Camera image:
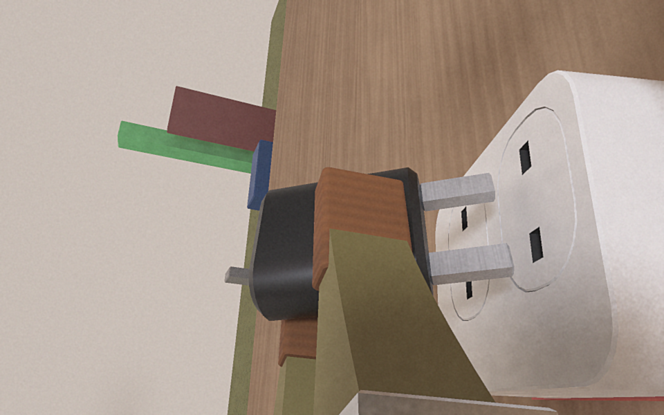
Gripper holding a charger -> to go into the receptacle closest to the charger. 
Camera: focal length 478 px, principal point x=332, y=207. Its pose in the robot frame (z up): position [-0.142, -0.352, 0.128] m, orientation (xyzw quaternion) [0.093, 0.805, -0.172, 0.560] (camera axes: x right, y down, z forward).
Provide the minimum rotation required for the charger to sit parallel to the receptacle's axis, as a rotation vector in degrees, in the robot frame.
[5, -21, -1]

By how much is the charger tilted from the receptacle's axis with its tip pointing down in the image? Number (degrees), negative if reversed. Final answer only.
-13

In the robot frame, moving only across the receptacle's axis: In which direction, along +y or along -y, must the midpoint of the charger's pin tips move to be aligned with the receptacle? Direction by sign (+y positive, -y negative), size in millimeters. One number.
-4.1

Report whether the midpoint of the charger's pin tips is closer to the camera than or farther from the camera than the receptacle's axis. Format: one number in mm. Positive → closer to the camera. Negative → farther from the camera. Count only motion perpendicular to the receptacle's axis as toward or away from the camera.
-2.1

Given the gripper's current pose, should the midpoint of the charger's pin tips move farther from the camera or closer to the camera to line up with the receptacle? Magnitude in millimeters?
2.1 mm closer

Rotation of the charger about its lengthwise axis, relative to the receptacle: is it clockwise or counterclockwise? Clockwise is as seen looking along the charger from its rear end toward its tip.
Counterclockwise

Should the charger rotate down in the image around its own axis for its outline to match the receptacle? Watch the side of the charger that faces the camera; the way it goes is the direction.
Yes

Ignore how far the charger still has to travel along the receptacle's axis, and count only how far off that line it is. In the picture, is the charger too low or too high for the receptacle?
It's too low in the picture.

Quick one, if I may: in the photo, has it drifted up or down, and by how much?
Down, 5.5 mm

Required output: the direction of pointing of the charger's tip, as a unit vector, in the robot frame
[-0.59, -0.09, -0.80]

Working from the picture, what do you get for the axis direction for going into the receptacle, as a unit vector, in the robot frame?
[-0.26, 0.00, -0.96]

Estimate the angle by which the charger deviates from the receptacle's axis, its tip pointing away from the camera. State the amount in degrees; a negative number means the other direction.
-17

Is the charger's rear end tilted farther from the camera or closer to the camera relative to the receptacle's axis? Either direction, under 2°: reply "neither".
Farther

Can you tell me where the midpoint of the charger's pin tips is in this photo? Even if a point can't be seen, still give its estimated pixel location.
x=501, y=220

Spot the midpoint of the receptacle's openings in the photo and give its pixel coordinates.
x=530, y=199

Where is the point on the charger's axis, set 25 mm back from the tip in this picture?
x=396, y=235

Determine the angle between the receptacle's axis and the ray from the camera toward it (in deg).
63

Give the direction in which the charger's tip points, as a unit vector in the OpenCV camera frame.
[0.96, -0.15, -0.23]

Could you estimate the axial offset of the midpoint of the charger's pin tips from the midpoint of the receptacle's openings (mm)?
5.4

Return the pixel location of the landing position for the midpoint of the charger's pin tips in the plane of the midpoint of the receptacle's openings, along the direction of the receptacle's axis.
x=524, y=222

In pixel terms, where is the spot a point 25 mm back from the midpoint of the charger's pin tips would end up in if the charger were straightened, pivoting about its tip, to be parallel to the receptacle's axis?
x=397, y=212

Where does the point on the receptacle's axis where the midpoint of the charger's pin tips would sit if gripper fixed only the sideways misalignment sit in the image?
x=507, y=197
